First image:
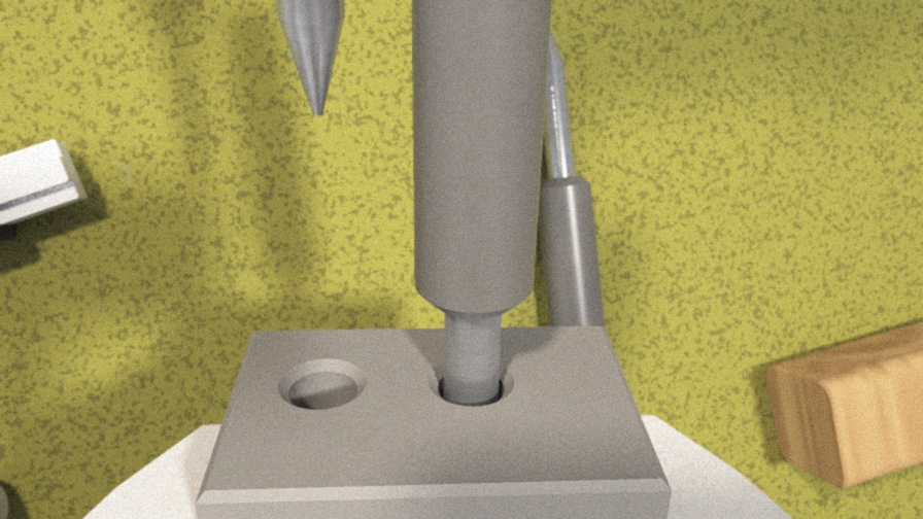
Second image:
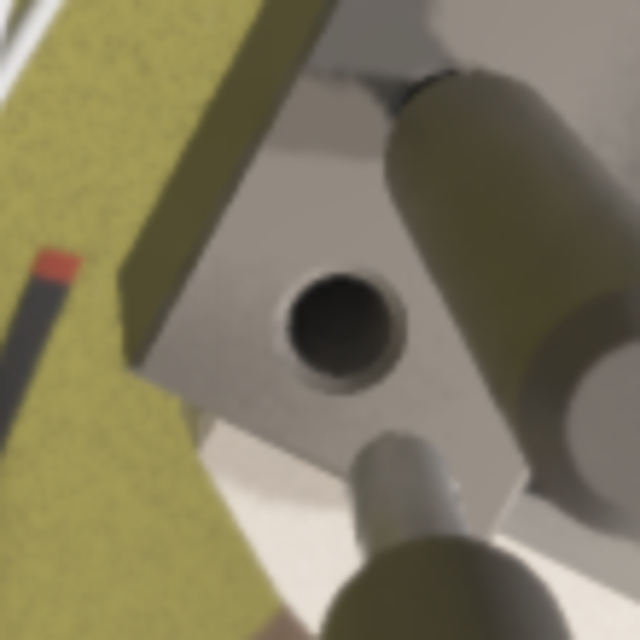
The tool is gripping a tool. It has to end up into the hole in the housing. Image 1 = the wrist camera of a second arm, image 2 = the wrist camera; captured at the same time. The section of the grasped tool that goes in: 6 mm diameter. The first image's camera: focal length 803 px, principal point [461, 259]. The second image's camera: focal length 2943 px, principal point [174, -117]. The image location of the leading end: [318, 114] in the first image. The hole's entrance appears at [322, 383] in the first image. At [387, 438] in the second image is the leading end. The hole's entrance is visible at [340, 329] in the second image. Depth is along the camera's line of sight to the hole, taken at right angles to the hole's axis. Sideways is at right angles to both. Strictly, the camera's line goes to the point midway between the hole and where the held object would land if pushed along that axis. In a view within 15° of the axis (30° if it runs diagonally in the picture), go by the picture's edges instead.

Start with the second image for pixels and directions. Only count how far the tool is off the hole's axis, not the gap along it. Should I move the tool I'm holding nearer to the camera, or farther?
I should move it farther.
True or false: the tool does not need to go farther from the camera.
False
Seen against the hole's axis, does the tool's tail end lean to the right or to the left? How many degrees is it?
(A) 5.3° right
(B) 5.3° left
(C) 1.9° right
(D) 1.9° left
D
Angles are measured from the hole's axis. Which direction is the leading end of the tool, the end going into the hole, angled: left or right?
right
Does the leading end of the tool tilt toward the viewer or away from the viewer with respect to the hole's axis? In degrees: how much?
away, 1.3°
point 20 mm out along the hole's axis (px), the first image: [310, 212]
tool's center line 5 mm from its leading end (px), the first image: [314, 60]
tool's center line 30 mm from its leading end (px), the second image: [433, 619]
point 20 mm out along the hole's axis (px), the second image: [372, 415]
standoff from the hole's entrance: 0.029 m
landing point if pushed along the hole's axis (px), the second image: [338, 307]
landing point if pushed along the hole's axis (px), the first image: [335, 378]
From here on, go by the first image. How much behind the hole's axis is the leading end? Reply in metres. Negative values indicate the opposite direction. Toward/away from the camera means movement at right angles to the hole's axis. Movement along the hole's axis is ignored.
0.001
